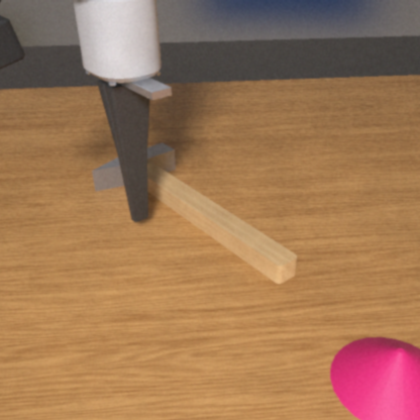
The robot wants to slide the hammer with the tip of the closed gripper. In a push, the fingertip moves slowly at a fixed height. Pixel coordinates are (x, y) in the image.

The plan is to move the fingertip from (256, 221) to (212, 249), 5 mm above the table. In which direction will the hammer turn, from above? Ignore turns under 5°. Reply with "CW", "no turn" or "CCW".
CW
